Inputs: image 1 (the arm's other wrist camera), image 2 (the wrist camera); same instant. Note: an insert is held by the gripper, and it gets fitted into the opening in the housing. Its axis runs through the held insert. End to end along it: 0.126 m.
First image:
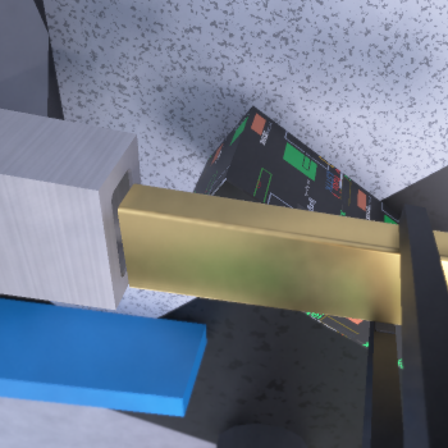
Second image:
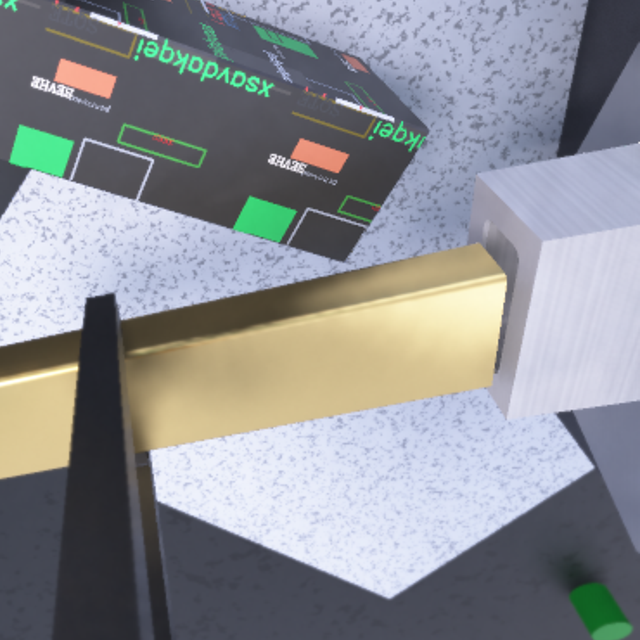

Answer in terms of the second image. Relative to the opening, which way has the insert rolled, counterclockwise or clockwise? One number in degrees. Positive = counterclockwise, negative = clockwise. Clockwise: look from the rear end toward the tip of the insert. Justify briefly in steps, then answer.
Across its tip, its midline runs from (477, 369) to (491, 257)
Matched to the opening, that would run from (478, 370) to (490, 256)
So it's rolled about 1° clockwise
=> -1
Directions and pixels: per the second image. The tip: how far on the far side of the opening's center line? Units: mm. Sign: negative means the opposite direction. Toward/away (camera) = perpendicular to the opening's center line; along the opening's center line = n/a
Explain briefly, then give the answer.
The second image: tip at (484, 316), opening at (491, 298)
The first image: tip at (132, 237), opening at (126, 224)
Let g be the gap along the axis, d the offset away from the second image's camera, and s the offset downward in the second image
s ≈ 3.6 mm
In the second image it looks 1.9 mm out along the axis: 0.93 g + 0.37 d = 1.9
In the first image it looks 3.4 mm across the axis (down is positive): -0.99 d - 0.12 s = 3.4
Solving: g = 3.6 mm, d = -3.9 mm
=> -3.9
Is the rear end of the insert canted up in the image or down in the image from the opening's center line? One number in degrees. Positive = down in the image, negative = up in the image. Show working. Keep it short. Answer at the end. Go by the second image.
Tip at (484, 316)
50 mm back along its center line: (250, 364)
If it were straight, that would be at (248, 355)
The difference has a component of 9.1 px down in the image
At about 4.49 px/mm, that's 9.1 / 4.49 = 2.0 mm
Its rear end leans asin(2.0 / 50) = 2° that way, so its tip points up in the image
=> 2
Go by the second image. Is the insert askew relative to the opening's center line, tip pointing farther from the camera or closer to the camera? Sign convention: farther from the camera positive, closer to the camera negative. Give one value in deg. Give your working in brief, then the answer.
If it were straight, the insert would be seen about 69° from end-on
It's seen about 69° from end-on
Its rear end leans 69 - 69 = 0°
=> 0
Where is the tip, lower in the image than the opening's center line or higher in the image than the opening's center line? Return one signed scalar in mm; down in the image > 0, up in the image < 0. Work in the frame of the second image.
3.6
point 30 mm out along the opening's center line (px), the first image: (226, 240)
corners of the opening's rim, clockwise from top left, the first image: (130, 167), (137, 247), (122, 277), (111, 196)
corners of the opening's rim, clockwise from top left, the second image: (486, 219), (518, 254), (496, 374), (469, 335)
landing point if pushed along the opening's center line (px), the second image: (502, 314)
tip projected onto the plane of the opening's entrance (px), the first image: (119, 235)
